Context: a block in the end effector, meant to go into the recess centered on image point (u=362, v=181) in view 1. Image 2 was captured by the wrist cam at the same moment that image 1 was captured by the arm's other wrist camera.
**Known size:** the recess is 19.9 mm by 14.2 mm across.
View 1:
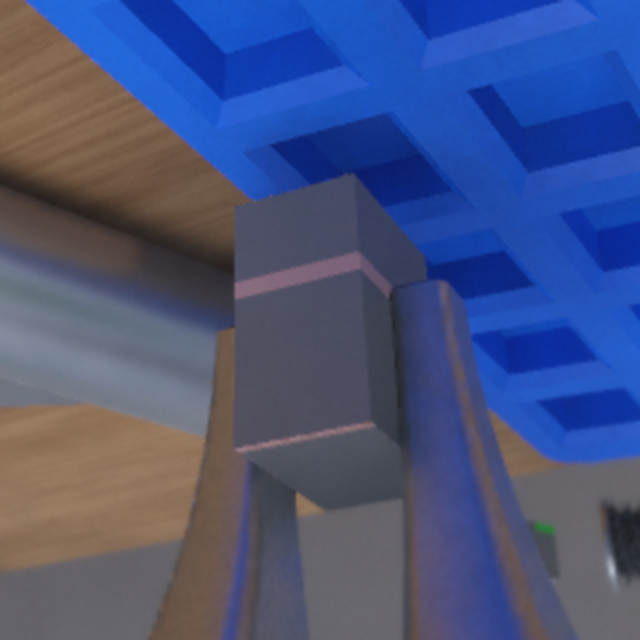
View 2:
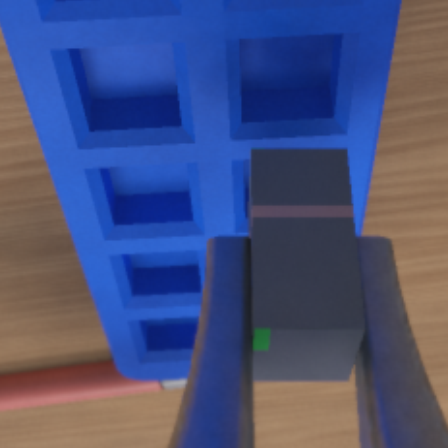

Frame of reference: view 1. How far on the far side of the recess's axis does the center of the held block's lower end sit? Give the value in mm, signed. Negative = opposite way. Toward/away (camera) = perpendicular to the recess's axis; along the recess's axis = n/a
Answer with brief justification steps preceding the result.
View 1: leading end at (332,231), recess at (362,181)
View 2: leading end at (294,183), recess at (290,90)
Let g be the gap along the axis, d the offset away from view 1's camera, and s the offset to the right in view 1
s ≈ -3.4 mm
In view 1 it looks 5.1 mm out along the axis: 0.87 g + 0.49 d + 0.01 s = 5.1
In view 2 it looks 13.2 mm out along the axis: 0.8 g - 0.52 d - 0.31 s = 13.2
Solving: g = 10.2 mm, d = -7.7 mm
Answer: -7.7
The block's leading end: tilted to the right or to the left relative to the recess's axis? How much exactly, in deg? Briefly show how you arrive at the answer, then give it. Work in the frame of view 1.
Leading end at (332,231)
20 mm back along its center line: (343,420)
If it were straight, that would be at (336,424)
The difference has a component of 6.9 px to the right
At about 10.74 px/mm, that's 6.9 / 10.74 = 0.6 mm
Its tail end leans asin(0.6 / 20) = 2° that way, so its leading end points to the left
Answer: 2 deg left
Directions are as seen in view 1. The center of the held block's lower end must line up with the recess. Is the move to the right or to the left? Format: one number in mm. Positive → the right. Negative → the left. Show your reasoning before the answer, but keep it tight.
Leading end at (332,231), recess at (362,181)
Gap along the axis ≈ 10.2 mm
Pushed straight in, it lands at (331,146)
Its miss has a component of 30.5 px to the left
Scale that way ≈ 9.03 px/mm
Offset = 30.5 / 9.03 = 3.4 mm
Answer: 3.4
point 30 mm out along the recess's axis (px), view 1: (372,447)
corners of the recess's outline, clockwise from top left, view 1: (265,155), (383,124), (454,205), (344,230)
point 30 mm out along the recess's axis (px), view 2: (314,288)
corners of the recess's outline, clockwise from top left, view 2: (239,48), (344,42), (335,127), (242,133)
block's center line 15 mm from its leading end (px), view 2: (300,283)
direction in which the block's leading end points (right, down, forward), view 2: [0.00, -0.77, 0.64]
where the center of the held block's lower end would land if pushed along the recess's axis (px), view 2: (288,124)
